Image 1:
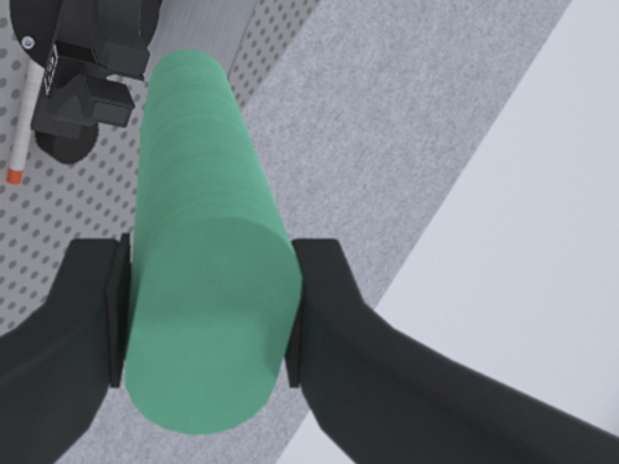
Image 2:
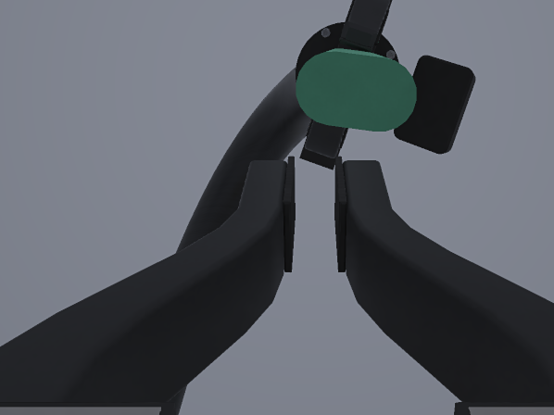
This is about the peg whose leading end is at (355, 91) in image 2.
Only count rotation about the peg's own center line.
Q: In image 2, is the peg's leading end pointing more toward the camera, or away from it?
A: toward
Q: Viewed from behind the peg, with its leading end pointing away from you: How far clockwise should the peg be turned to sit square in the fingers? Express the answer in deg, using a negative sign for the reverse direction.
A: -11
